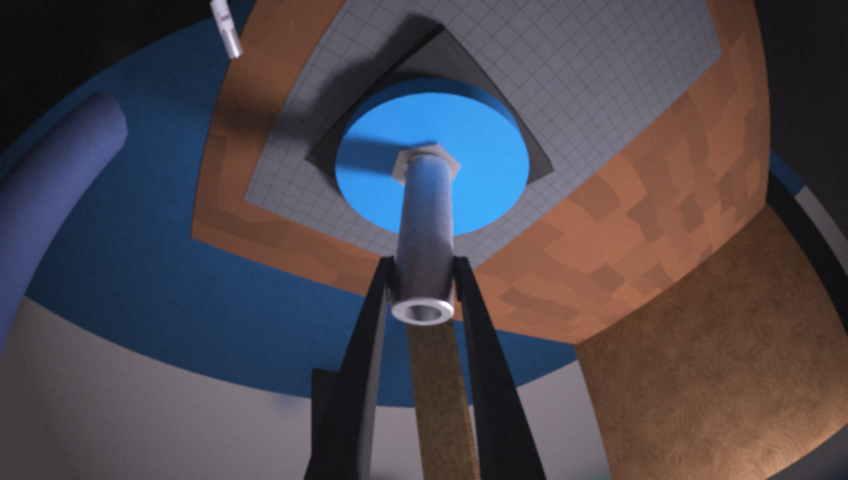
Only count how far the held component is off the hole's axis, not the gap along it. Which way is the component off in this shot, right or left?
It's off to the right.

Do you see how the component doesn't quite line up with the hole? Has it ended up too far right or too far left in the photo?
It's ended up too far right.

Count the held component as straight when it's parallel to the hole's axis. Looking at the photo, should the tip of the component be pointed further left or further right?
It should be pointed further left.

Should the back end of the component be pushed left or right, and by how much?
Right, 2°

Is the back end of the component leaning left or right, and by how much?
Left, 2°

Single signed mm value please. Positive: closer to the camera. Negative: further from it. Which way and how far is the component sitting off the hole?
2.0

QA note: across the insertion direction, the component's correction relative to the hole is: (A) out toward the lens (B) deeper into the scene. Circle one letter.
B

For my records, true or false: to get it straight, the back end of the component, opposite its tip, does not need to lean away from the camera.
False

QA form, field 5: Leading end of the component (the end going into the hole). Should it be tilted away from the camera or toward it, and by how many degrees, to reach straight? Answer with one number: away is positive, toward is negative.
-3°
